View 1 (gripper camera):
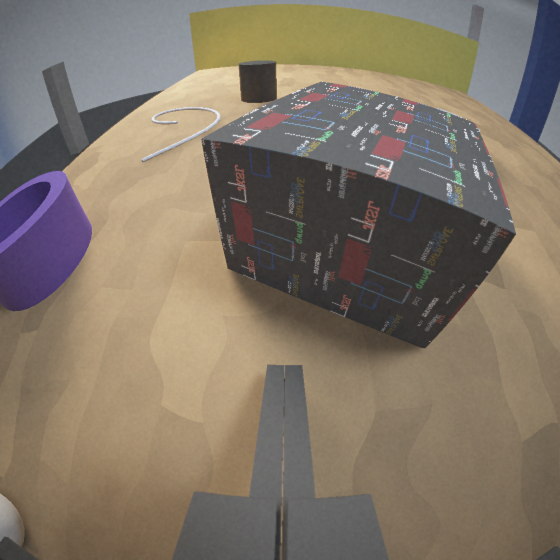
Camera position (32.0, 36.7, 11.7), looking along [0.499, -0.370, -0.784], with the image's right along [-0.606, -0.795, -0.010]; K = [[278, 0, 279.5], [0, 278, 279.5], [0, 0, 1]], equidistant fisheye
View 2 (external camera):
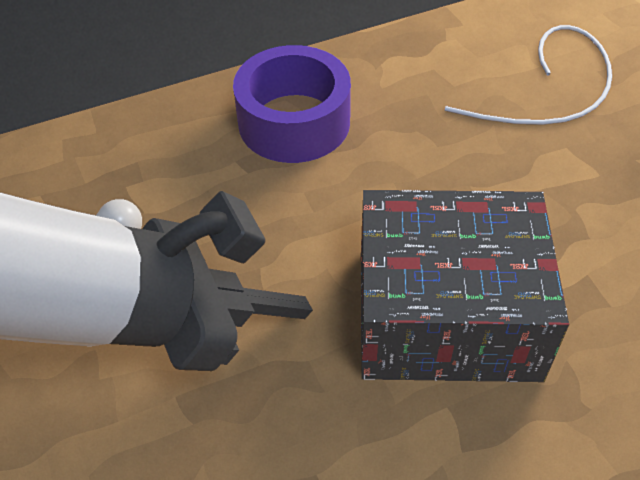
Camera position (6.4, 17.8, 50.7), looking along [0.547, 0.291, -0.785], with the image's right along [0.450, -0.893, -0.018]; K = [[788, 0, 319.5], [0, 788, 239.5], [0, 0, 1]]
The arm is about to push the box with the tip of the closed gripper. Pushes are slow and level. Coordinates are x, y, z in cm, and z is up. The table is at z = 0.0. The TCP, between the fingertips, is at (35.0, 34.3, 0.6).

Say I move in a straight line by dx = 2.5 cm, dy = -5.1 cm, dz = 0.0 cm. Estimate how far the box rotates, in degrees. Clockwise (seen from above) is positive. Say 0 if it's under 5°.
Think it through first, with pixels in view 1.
The push goes from (284, 374) to (332, 277).
In view 1, it goes mostly up.
The center of mass is at (370, 180). Projected to the push's height, it's at (360, 224).
The push's line passes through the center of mass.
Pushing up, through the center of mass, slides it with almost no turn.
Answer: 0
